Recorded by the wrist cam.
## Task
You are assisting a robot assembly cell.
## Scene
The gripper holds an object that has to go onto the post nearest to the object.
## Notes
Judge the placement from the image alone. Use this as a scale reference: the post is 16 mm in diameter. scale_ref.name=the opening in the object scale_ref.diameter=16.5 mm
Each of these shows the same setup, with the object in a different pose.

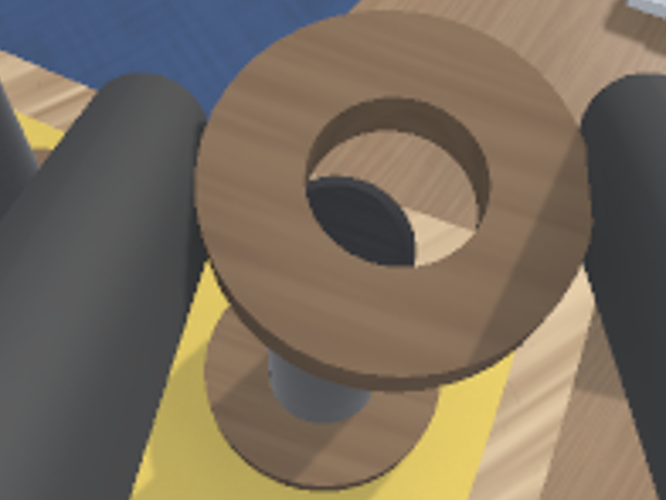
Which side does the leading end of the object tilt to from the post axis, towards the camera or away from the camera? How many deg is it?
2° away
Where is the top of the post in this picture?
[338, 238]

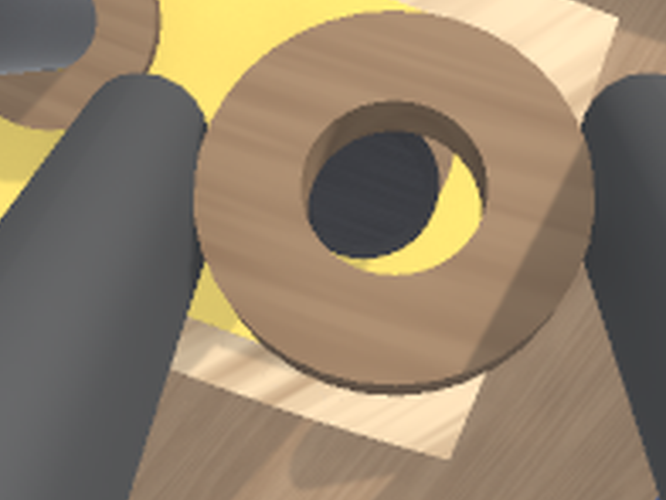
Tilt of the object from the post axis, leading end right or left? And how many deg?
4° right
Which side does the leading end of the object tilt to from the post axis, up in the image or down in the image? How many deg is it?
28° down
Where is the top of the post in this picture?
[365, 188]

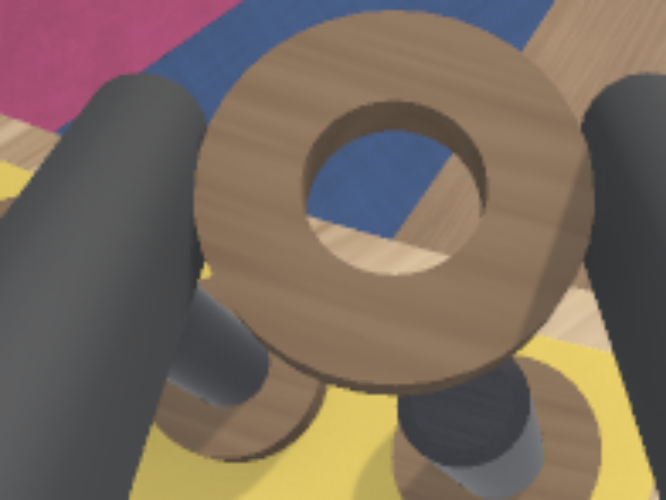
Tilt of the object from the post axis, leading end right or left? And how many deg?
10° left
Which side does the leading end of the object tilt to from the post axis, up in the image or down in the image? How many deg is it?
2° up
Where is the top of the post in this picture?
[461, 400]

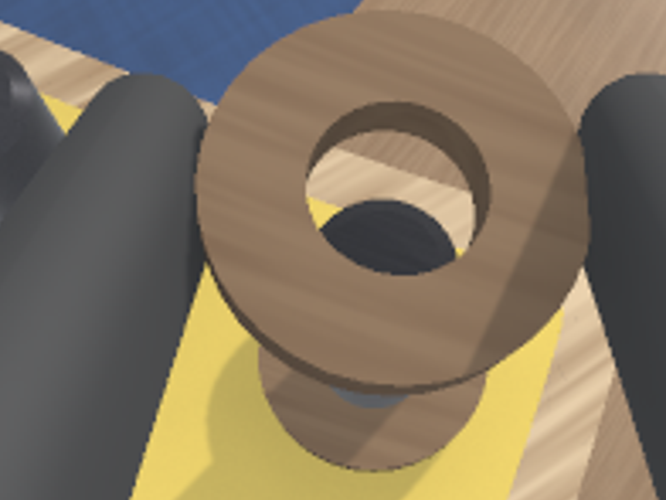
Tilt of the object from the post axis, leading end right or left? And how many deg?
6° left
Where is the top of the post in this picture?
[383, 265]

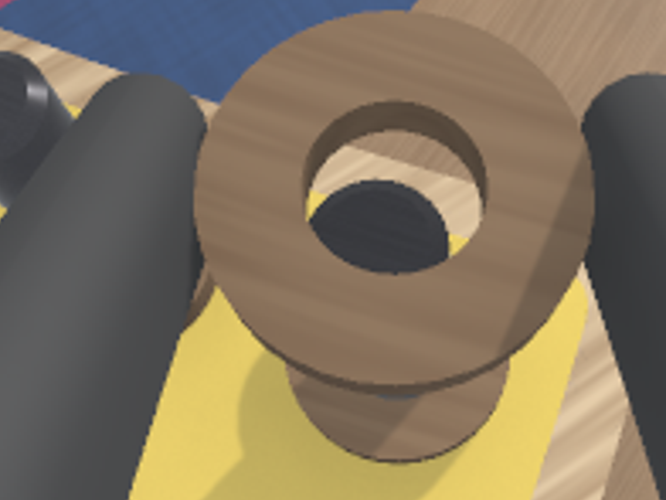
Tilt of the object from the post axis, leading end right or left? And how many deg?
2° left
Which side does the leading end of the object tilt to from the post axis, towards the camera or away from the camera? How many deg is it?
2° away
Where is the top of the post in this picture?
[374, 241]

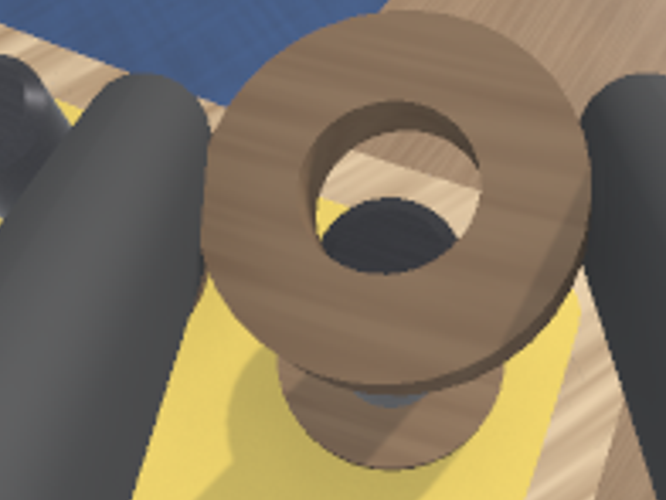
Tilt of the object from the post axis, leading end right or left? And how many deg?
10° right
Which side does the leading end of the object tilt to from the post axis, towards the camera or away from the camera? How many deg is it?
0°
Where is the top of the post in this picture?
[389, 262]

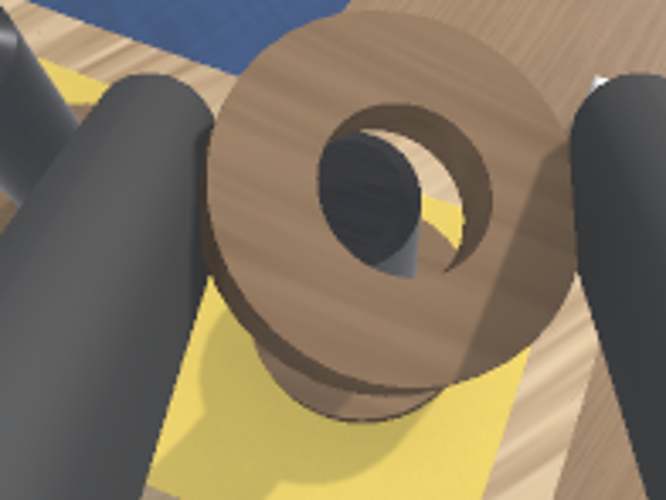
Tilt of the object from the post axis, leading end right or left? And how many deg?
18° left
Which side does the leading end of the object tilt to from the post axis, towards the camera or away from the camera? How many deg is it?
3° away
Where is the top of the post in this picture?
[345, 192]

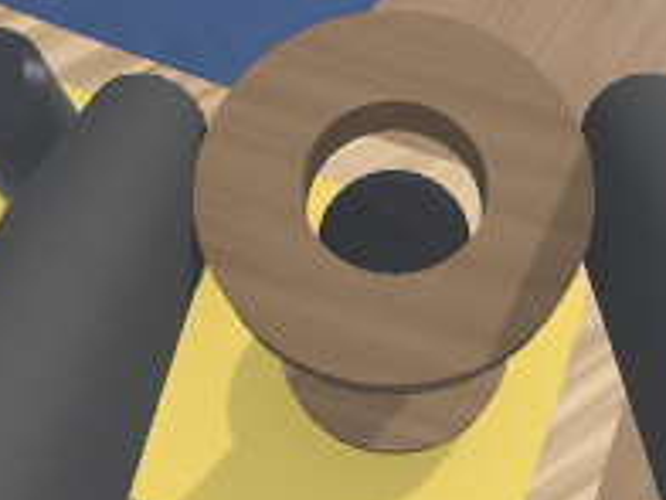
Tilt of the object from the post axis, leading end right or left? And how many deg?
0°
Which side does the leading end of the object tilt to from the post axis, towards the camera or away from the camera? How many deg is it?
0°
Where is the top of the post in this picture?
[394, 235]
